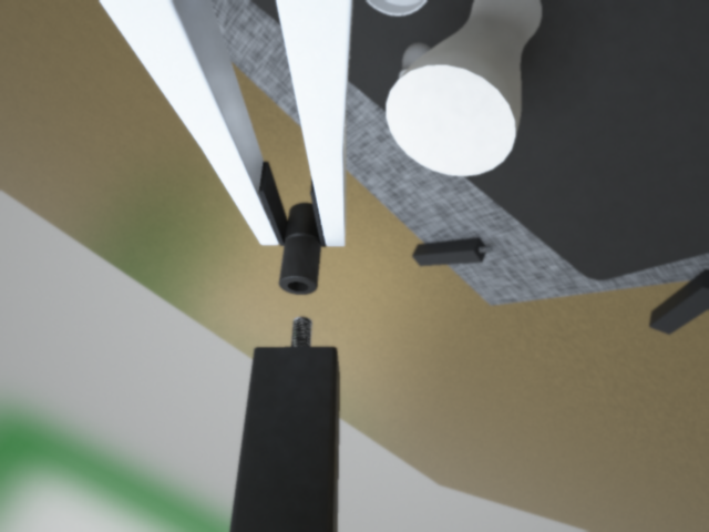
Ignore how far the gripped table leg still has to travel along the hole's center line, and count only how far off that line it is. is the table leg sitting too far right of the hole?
yes
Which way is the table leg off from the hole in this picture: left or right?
right
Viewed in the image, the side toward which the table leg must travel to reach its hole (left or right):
Left
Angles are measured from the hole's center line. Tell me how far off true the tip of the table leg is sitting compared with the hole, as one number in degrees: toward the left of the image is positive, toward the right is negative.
2°
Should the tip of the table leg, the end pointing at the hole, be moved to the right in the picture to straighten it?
Yes
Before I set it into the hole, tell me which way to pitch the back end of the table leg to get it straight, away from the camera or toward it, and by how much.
Away from the camera by 6°
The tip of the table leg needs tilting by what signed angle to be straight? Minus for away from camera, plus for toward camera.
+6°
